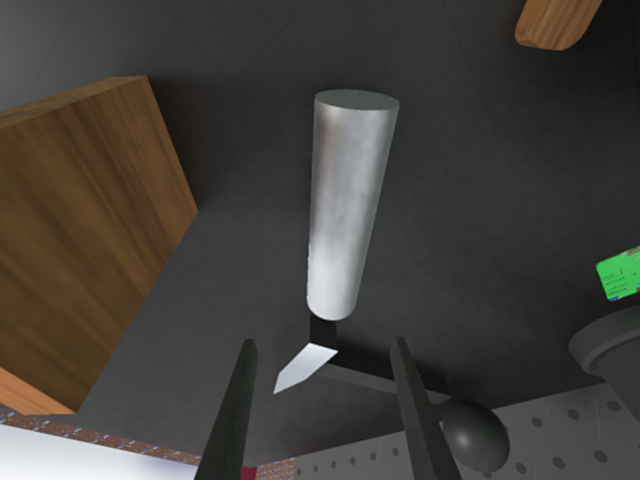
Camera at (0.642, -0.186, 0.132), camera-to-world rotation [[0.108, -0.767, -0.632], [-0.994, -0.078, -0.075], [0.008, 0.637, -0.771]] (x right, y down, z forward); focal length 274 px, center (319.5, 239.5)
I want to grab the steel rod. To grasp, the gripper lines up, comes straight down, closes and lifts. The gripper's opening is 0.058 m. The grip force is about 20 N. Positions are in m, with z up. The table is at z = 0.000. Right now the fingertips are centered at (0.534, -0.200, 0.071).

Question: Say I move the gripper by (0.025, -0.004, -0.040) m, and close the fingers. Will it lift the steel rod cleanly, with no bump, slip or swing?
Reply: No.
